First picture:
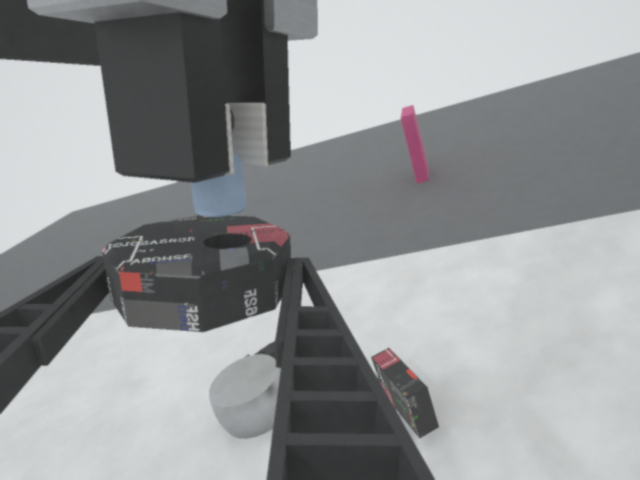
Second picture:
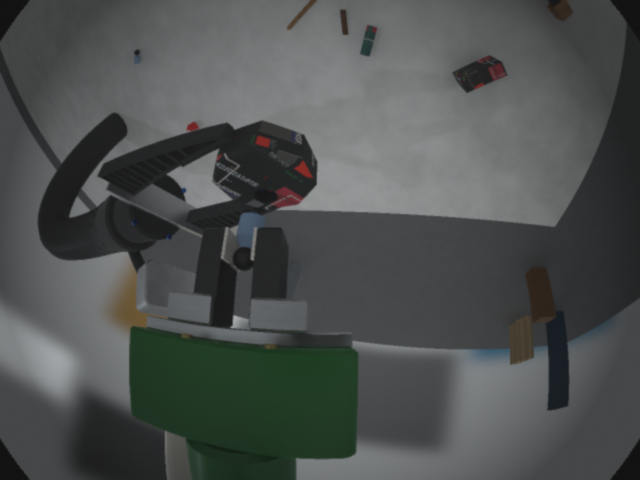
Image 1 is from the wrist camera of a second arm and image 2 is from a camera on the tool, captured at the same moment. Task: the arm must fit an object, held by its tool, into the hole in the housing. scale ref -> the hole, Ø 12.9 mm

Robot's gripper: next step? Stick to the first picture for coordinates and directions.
Swing the object's back end 2 degrees right and 3 degrees to the far side, pivoting on its leading end. Move the object 0.10 cm right and 0.67 cm to the far side. Then guide it straight in.
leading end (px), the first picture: (221, 209)
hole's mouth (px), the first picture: (227, 240)
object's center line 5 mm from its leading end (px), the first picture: (218, 189)
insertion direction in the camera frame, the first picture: [0.02, 0.95, 0.31]
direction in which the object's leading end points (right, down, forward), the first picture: [0.05, 0.93, 0.36]
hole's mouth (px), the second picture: (265, 196)
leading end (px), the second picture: (253, 217)
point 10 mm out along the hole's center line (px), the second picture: (263, 214)
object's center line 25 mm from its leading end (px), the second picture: (243, 266)
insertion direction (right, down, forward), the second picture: [0.02, -0.93, 0.37]
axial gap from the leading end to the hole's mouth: 1.02 cm
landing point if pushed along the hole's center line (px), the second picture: (256, 200)
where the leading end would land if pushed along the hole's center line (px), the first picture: (224, 249)
